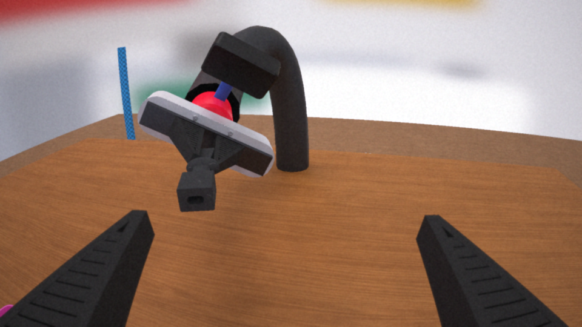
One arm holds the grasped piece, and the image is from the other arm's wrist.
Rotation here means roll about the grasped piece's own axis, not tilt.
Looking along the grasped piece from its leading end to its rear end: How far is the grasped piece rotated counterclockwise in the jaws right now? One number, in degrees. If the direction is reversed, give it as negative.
30

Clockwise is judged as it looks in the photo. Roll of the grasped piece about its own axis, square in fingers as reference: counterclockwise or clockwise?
counterclockwise
